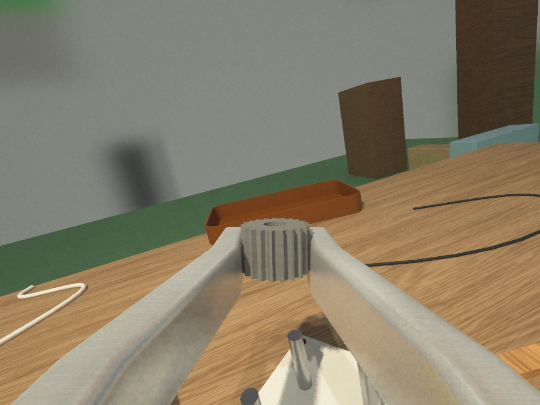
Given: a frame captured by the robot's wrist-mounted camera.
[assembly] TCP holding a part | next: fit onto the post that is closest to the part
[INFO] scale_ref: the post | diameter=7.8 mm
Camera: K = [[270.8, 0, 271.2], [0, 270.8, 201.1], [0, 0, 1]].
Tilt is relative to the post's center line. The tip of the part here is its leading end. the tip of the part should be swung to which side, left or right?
right

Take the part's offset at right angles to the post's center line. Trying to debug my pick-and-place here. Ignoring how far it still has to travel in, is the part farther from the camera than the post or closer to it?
Closer

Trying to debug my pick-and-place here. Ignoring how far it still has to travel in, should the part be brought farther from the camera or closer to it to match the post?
Farther

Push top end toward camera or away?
toward

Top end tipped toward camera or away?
away
